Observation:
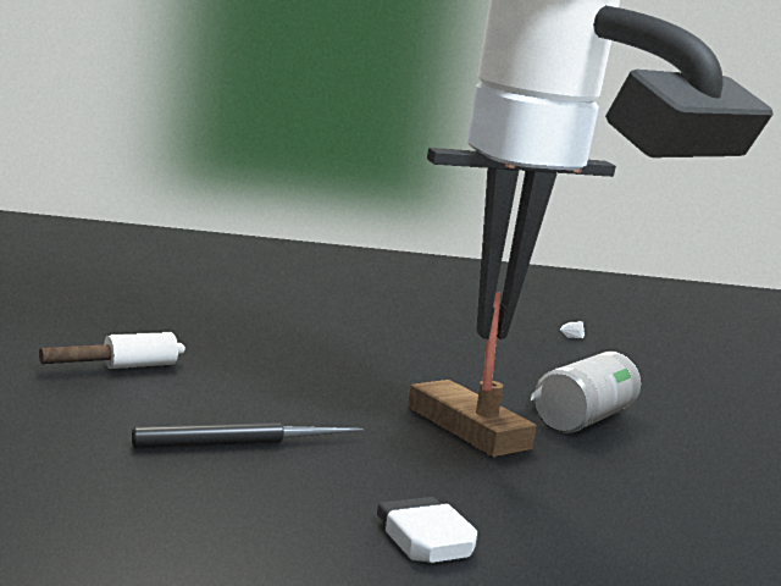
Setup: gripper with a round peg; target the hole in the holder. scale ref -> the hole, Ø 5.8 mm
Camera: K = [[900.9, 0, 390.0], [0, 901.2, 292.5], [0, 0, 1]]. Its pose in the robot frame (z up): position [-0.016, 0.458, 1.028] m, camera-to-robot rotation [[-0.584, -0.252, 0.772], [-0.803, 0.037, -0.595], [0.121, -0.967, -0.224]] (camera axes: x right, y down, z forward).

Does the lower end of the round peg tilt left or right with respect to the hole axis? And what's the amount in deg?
right, 3°
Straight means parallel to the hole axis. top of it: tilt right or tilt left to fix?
right
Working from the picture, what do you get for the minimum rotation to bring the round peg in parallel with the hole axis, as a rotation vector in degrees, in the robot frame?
[-6, -10, 0]
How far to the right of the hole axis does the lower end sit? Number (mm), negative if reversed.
-2
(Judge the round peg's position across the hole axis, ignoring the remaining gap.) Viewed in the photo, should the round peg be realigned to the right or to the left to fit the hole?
Right
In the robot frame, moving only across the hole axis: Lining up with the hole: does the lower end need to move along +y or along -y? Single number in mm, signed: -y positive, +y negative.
19
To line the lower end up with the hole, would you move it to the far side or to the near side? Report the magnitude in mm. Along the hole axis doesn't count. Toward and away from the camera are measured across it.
far side, 25 mm
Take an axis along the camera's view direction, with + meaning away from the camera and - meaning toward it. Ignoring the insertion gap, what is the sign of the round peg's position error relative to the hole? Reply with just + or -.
-
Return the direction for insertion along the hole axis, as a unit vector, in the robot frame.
[0.00, 0.00, -1.00]
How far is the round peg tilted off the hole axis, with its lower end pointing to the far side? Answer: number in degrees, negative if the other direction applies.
-11
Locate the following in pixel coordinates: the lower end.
[486, 392]
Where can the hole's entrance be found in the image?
[491, 384]
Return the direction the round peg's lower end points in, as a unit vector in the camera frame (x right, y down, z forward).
[-0.09, 1.00, 0.02]
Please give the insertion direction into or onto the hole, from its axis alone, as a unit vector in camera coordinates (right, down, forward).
[-0.12, 0.97, 0.22]
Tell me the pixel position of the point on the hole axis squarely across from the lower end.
[492, 378]
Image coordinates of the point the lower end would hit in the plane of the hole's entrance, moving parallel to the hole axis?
[485, 398]
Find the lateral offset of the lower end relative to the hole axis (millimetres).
25 mm
